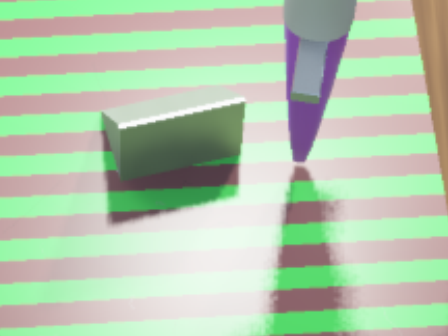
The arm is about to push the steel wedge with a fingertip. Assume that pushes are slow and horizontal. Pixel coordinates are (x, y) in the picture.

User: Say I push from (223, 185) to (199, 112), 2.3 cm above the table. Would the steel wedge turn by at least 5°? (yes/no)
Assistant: yes
